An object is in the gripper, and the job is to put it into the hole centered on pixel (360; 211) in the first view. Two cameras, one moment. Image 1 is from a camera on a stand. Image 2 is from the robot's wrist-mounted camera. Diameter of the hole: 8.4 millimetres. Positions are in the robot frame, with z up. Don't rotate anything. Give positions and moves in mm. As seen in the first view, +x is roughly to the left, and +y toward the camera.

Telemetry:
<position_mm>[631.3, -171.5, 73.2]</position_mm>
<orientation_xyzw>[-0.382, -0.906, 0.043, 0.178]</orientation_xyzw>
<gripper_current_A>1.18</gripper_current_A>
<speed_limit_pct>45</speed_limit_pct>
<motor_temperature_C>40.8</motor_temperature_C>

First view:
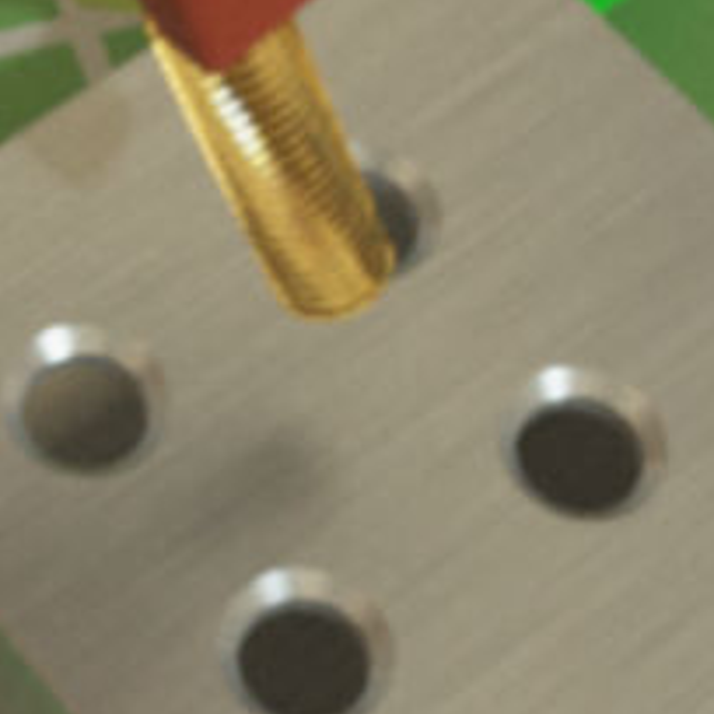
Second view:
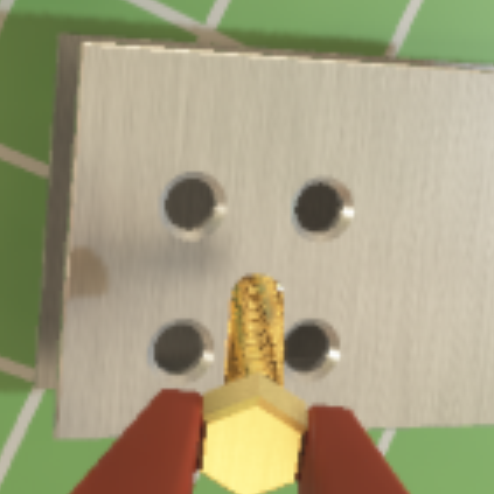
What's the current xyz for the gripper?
[631.3, -171.5, 73.2]

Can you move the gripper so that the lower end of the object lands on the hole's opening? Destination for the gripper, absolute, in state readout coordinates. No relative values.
[628.6, -184.3, 59.7]
